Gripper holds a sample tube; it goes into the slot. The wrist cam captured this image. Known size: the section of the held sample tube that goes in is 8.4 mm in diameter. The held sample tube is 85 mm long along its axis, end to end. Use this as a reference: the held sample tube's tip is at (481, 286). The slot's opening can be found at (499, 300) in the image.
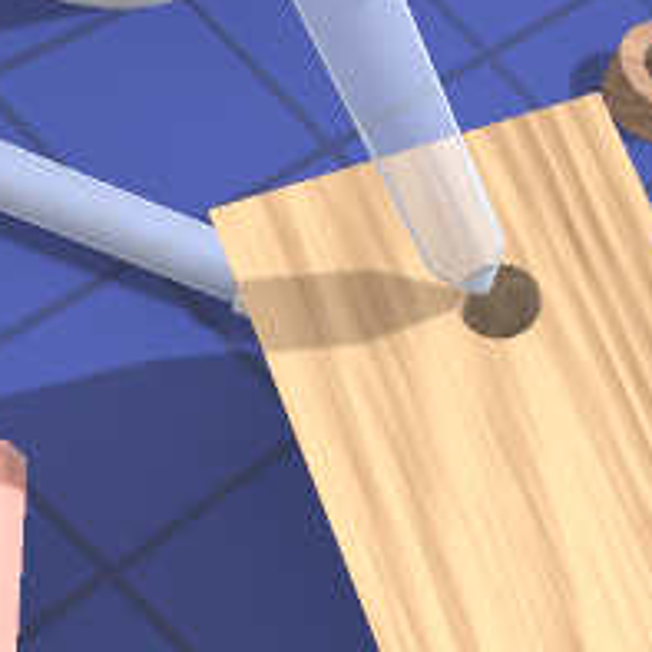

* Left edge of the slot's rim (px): (456, 303)
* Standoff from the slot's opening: 2 mm
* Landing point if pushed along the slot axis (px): (481, 294)
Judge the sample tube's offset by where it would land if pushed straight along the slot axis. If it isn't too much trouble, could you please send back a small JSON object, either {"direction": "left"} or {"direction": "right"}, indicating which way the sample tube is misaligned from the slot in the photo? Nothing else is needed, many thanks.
{"direction": "left"}
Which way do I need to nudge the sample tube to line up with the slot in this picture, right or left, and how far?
Right, 2 mm
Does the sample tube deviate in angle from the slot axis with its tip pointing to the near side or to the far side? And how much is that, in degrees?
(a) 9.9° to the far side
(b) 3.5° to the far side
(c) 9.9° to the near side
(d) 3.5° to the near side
c
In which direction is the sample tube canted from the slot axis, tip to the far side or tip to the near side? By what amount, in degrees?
9.9° to the near side
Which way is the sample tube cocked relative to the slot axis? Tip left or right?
Right
